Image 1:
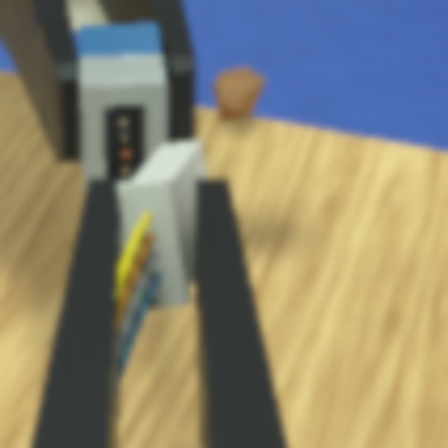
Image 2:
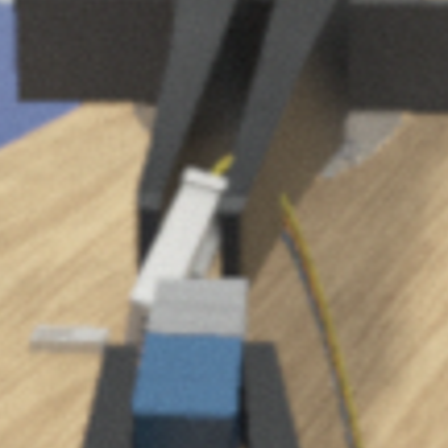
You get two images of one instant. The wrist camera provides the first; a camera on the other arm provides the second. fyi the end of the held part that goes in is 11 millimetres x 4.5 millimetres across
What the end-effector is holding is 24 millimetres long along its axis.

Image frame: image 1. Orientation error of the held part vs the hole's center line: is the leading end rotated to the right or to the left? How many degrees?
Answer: 11° right

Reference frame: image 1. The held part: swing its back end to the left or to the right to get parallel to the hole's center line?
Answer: right

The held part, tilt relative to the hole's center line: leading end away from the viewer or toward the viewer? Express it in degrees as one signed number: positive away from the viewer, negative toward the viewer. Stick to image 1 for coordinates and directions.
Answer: 11

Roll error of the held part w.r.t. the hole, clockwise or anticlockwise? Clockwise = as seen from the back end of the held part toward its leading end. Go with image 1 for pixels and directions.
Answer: anticlockwise

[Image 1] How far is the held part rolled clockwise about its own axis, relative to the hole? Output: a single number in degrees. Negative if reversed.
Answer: -9

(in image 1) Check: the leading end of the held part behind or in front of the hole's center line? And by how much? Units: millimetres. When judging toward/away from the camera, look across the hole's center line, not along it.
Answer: 4 mm behind

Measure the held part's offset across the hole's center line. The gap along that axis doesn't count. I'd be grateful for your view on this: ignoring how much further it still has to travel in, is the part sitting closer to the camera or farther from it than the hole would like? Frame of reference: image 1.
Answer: farther

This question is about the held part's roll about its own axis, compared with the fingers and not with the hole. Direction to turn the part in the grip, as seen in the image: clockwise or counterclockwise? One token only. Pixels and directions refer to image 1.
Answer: clockwise

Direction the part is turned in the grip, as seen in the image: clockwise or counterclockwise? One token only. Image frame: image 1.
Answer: counterclockwise
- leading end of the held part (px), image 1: [189, 189]
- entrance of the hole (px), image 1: [125, 151]
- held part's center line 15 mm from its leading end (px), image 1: [168, 223]
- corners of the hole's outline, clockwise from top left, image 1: [102, 106], [145, 104], [147, 195], [105, 197]
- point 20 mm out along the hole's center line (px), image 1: [129, 224]
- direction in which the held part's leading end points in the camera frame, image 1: [0.14, -0.10, 0.99]
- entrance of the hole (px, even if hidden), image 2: [201, 341]
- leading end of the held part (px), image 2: [143, 338]
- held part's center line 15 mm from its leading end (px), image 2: [181, 255]
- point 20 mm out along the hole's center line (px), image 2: [213, 249]
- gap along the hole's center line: 5 mm
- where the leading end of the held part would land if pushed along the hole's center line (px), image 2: [138, 361]
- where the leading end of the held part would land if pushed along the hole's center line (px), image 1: [187, 173]

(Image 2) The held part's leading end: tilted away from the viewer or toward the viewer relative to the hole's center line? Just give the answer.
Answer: away

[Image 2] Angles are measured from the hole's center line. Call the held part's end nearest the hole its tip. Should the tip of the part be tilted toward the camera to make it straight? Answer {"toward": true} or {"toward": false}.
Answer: {"toward": true}
